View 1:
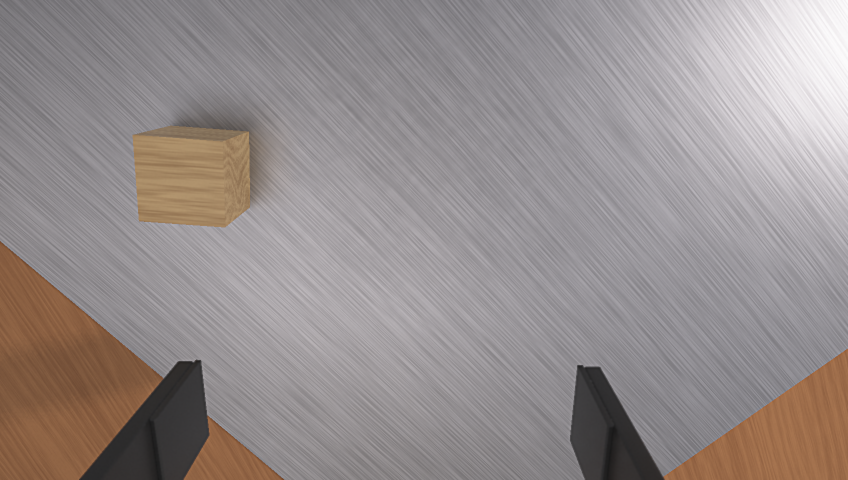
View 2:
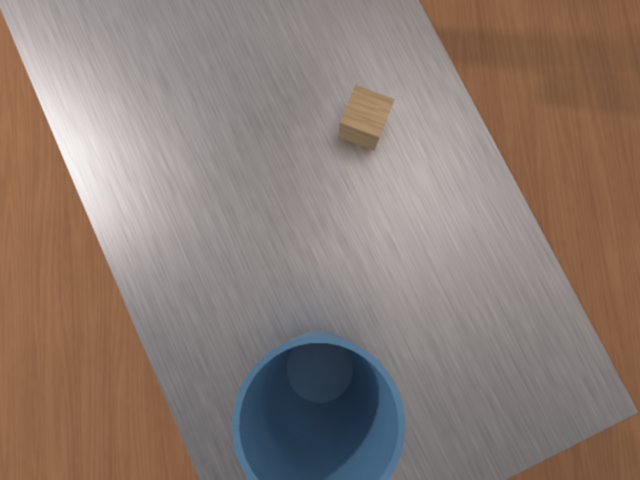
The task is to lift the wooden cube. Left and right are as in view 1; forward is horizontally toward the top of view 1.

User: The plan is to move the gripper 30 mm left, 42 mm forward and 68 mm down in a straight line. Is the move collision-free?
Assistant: No.
